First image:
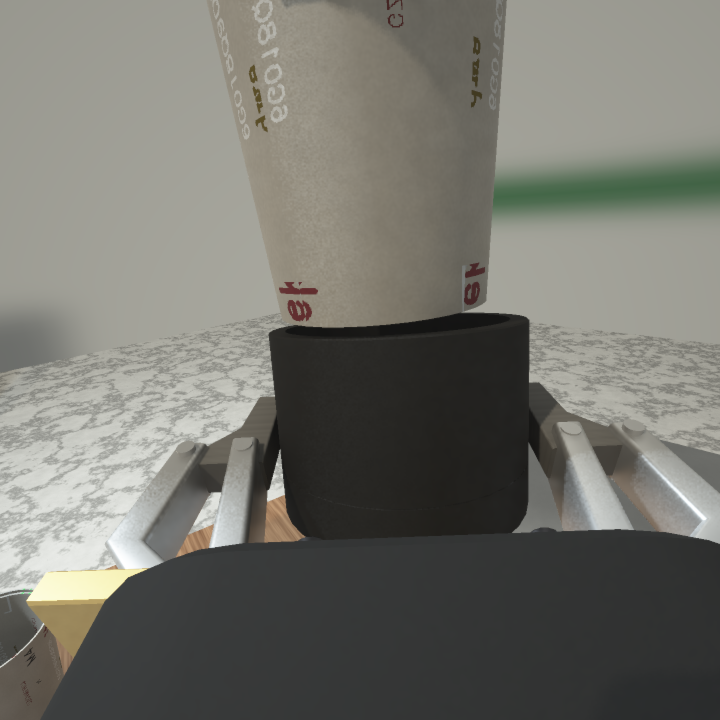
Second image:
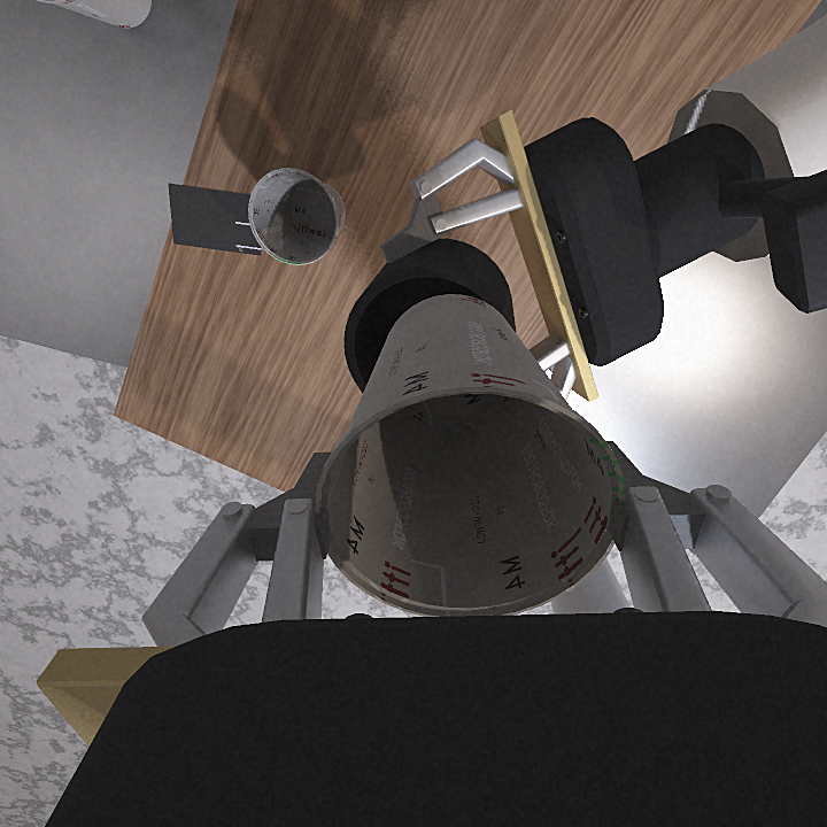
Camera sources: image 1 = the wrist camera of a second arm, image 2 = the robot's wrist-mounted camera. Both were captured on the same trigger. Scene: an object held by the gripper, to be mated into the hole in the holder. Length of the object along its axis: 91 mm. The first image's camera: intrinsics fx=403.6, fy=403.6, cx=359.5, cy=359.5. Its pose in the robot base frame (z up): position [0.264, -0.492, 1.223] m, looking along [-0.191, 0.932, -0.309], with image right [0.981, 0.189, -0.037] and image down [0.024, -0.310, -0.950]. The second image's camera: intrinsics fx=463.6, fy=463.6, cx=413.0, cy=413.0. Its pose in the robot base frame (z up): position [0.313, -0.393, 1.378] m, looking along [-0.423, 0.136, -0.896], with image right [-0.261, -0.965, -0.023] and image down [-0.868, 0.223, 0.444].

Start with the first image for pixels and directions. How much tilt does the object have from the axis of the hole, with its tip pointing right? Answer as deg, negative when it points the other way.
1.7
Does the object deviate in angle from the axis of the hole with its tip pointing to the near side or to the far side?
far side
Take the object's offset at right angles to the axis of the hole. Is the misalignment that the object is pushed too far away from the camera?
No
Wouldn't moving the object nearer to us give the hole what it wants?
No
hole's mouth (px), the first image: (394, 322)
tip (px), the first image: (382, 305)
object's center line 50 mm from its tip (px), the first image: (363, 90)
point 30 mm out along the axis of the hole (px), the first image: (389, 213)
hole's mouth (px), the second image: (428, 354)
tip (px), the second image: (450, 360)
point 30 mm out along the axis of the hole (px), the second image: (418, 388)
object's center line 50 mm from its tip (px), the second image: (457, 426)
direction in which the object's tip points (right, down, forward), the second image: [0.02, -0.51, 0.86]
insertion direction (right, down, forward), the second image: [0.14, -0.52, 0.84]
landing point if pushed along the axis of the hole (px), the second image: (451, 354)
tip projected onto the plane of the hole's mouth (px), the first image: (383, 326)
